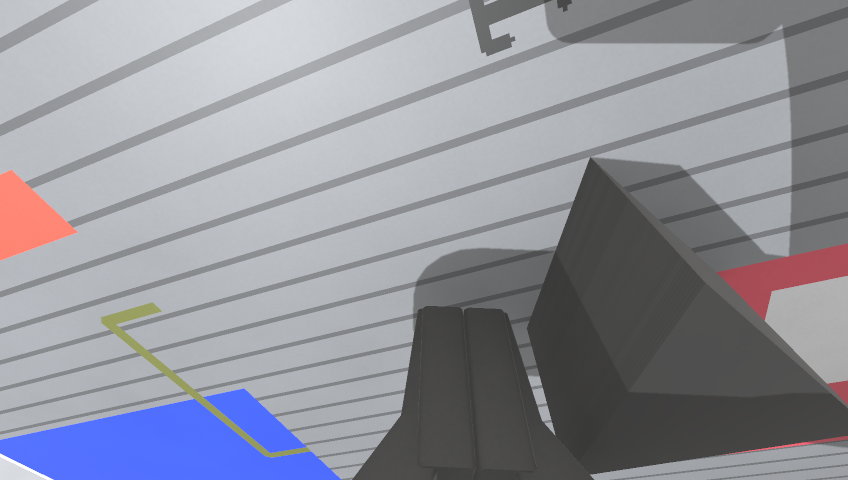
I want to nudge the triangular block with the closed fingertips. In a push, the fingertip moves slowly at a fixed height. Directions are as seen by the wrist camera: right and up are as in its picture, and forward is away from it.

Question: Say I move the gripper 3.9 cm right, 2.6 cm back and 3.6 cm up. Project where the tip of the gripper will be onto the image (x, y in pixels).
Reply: (697, 153)

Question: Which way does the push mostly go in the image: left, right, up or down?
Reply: right

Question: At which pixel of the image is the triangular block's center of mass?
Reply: (647, 322)

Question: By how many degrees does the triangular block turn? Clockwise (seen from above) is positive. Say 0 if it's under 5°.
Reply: 30
